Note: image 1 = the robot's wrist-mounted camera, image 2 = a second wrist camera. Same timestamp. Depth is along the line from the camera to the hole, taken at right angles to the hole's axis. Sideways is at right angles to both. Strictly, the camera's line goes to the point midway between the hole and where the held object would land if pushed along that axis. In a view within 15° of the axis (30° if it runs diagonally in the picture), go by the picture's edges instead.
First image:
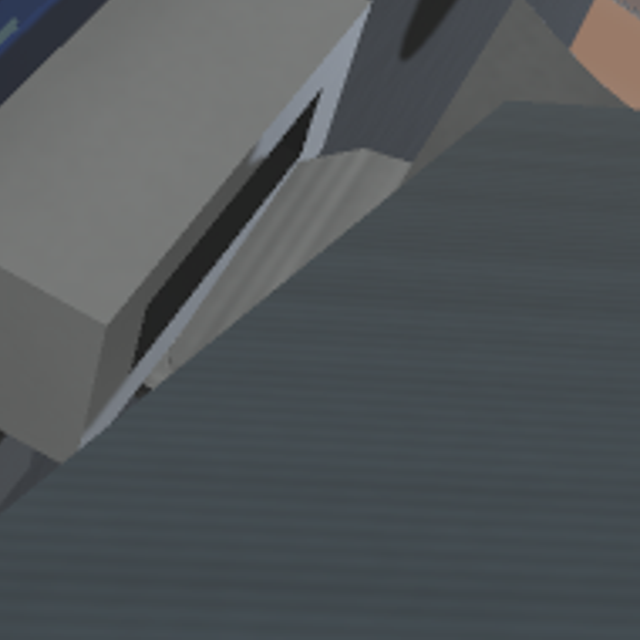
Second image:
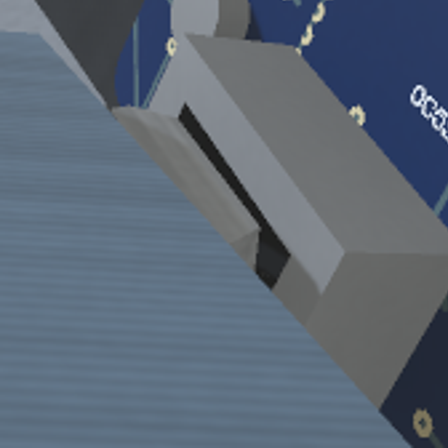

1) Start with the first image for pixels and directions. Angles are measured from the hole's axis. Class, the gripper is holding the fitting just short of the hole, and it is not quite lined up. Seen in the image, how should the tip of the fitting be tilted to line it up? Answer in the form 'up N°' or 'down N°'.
up 9°
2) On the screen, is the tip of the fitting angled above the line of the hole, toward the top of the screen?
No
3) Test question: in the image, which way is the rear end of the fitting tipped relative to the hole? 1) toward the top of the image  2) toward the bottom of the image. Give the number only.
1
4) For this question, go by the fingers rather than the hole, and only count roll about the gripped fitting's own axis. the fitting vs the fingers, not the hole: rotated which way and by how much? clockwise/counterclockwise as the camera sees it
counterclockwise, 10°
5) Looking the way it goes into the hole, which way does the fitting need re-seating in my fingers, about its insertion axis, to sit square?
Clockwise
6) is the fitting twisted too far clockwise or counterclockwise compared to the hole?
counterclockwise
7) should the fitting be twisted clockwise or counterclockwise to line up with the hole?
clockwise
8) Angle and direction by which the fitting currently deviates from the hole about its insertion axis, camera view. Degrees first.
5° counterclockwise
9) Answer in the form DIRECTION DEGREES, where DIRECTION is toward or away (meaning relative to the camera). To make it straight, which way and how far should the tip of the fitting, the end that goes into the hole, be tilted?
toward 15
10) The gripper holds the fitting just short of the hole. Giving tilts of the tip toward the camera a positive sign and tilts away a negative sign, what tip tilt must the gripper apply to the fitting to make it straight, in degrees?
+15°
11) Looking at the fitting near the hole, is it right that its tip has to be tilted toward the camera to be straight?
Yes
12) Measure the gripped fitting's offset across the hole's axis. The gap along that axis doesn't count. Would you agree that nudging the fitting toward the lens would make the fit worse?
No
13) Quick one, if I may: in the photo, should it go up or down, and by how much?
Up, 1.9 mm
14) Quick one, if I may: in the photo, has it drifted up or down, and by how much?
Down, 1.9 mm
